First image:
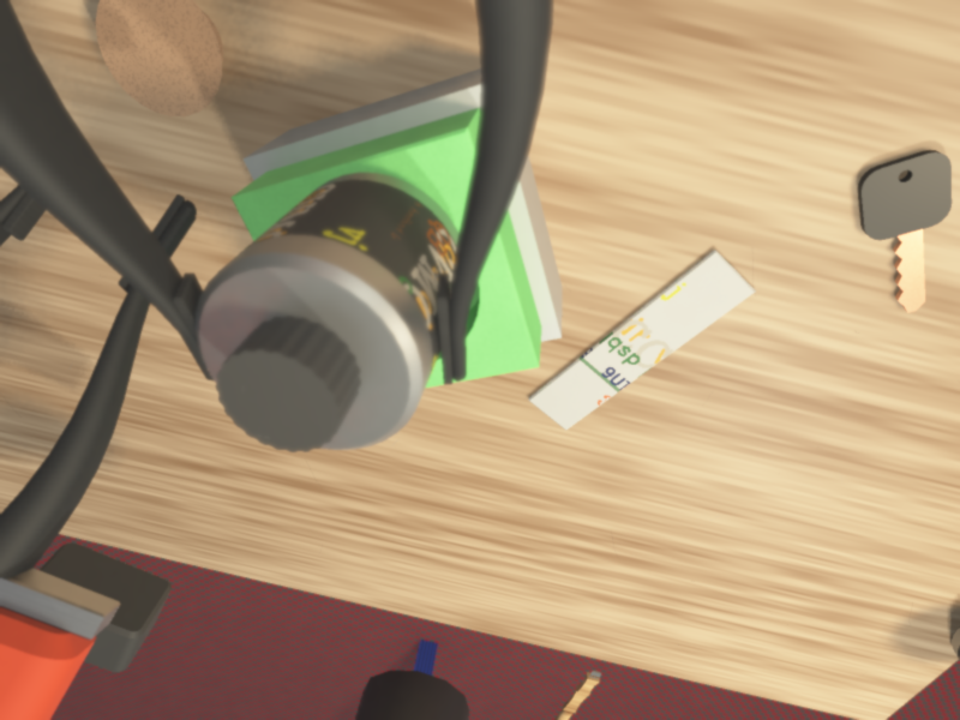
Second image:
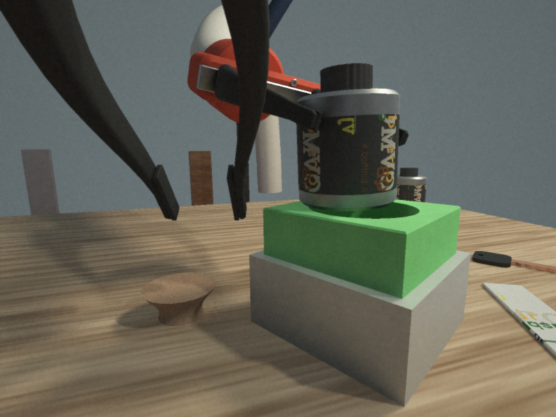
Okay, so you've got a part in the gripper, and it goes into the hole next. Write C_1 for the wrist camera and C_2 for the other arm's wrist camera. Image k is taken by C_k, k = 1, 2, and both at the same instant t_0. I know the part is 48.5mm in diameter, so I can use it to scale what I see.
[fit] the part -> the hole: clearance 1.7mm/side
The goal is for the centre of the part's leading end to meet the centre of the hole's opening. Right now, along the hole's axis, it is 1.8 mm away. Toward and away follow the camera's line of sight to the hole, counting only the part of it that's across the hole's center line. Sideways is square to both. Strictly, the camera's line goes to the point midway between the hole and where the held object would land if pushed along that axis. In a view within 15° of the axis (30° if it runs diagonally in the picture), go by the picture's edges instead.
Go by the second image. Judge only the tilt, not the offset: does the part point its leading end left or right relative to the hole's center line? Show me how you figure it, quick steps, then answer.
Leading end at (346, 200)
50 mm back along its center line: (346, 99)
If it were straight, that would be at (349, 99)
The difference has a component of 3.0 px left
At about 2.12 px/mm, that's 3.0 / 2.12 = 1.4 mm
Its tail end leans asin(1.4 / 50) = 2° that way, so its leading end points right
=> Right
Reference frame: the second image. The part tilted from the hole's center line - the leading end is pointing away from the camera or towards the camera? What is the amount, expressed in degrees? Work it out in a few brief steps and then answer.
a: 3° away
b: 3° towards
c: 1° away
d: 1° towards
If it were straight, the part would be seen about 81° from end-on
It's seen about 78° from end-on
Its tail end leans 81 - 78 = 3° towards the camera, so its leading end points away from the camera
=> a
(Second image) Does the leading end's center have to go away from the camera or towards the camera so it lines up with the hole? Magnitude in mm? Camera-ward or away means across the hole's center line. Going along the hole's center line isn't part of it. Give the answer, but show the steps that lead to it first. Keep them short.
The second image: leading end at (346, 200), hole at (361, 207)
The first image: leading end at (381, 259), hole at (389, 291)
Let g be the gap along the axis, d the offset away from the second image's camera, and s the offset to the right in the second image
s ≈ -7.7 mm
In the second image it looks 3.0 mm out along the axis: 0.98 g + 0.18 d = 3.0
In the first image it looks -6.7 mm out along the axis: 0.52 g - 0.83 d + 0.21 s = -6.7
Solving: g = 1.7 mm, d = 7.2 mm
=> Towards, 7.2 mm
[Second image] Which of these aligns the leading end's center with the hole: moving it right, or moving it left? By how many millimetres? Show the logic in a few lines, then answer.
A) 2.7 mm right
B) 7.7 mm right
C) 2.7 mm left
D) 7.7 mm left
Leading end at (346, 200), hole at (361, 207)
Gap along the axis ≈ 1.8 mm
Pushed straight in, it lands at (345, 204)
Its miss has a component of 15.8 px left
Scale that way ≈ 2.04 px/mm
Offset = 15.8 / 2.04 = 7.7 mm
=> B
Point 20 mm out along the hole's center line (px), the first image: (370, 326)
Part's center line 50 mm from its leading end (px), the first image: (306, 363)
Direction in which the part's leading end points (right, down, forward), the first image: [0.18, -0.56, 0.81]
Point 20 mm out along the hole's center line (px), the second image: (363, 166)
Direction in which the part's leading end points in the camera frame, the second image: [0.05, 0.97, 0.23]
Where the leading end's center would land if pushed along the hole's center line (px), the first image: (383, 256)
